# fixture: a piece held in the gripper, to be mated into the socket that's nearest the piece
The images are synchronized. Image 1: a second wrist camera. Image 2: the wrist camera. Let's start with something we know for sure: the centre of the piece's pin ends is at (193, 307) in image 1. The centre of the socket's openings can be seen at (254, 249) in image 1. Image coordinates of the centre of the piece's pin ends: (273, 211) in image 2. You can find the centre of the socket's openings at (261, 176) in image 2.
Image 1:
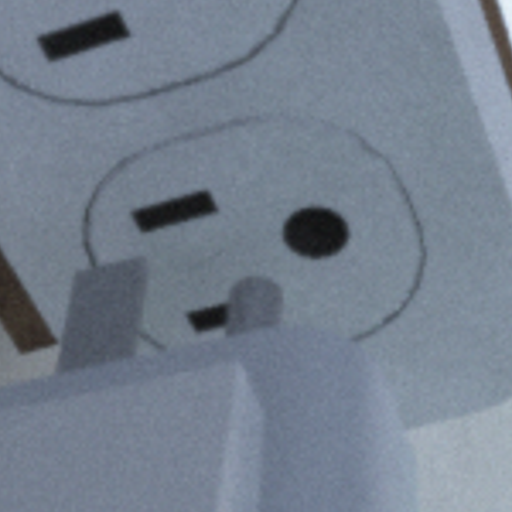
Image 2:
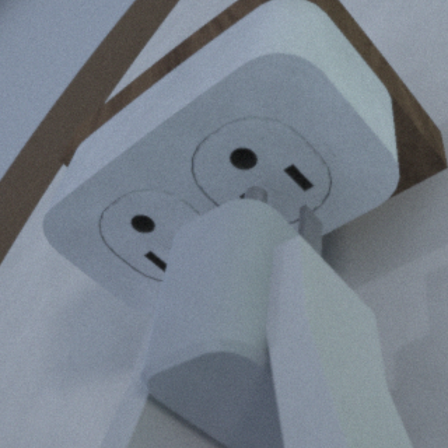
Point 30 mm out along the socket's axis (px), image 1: (235, 498)
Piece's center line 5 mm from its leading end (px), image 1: (188, 346)
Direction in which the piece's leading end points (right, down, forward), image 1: [0.02, -0.69, 0.73]
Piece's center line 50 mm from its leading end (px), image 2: (251, 413)
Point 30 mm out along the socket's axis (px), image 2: (246, 277)
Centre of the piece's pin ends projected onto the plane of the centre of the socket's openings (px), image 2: (275, 192)
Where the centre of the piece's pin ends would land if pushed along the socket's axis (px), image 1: (198, 262)

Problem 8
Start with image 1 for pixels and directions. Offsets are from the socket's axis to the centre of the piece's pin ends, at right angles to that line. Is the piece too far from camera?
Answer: Yes

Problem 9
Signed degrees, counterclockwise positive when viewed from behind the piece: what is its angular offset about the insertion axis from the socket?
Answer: -3

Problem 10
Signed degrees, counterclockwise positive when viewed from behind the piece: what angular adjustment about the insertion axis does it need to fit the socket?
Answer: +3

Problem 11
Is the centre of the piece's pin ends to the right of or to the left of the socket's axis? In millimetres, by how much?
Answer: Left, 4.9 mm

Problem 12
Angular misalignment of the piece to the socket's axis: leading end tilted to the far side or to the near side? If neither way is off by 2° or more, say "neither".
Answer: neither

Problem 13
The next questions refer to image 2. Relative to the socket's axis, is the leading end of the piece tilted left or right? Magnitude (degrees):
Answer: 0°
